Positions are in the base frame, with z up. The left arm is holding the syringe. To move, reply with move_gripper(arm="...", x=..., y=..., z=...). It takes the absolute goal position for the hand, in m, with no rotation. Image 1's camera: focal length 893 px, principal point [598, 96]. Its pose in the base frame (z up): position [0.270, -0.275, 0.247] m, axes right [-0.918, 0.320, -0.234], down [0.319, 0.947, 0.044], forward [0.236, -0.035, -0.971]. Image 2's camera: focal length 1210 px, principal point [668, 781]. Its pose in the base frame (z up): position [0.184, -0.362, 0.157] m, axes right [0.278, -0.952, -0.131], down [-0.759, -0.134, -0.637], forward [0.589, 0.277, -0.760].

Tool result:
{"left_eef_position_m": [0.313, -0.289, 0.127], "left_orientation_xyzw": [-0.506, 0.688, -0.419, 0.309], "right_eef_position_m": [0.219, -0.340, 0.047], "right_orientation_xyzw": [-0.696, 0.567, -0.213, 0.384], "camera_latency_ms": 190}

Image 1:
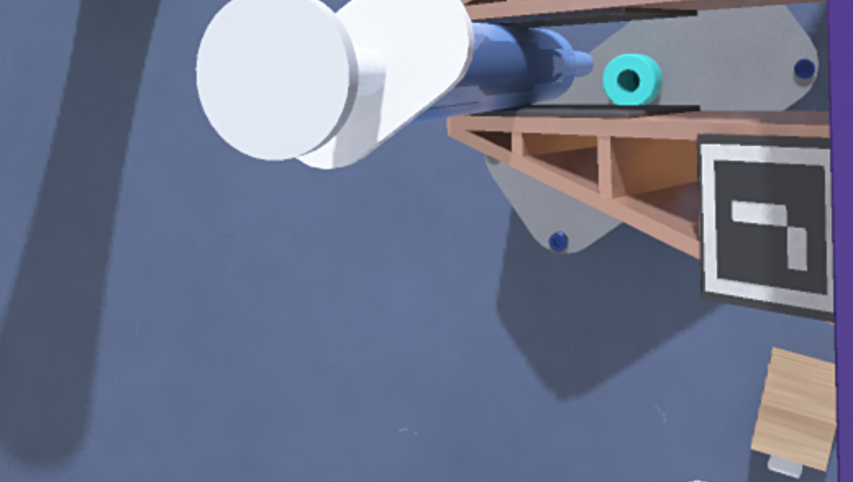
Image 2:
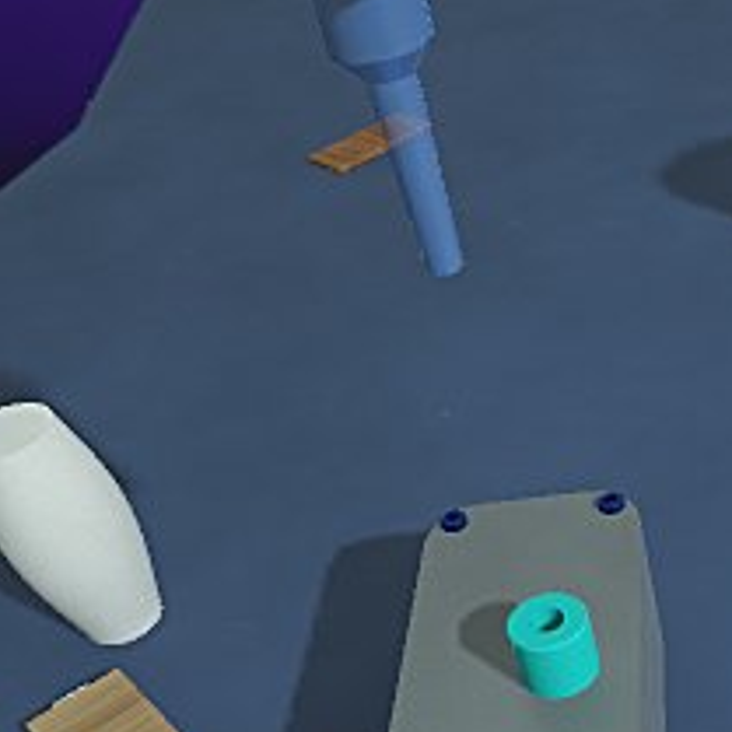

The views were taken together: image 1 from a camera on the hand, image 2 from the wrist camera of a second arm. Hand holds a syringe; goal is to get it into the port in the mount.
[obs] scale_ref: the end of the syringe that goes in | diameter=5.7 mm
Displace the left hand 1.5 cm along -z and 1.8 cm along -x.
move_gripper(arm="left", x=0.295, y=-0.289, z=0.112)
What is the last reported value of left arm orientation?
[-0.506, 0.688, -0.419, 0.309]
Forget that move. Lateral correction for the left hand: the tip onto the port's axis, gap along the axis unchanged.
move_gripper(arm="left", x=0.319, y=-0.286, z=0.127)
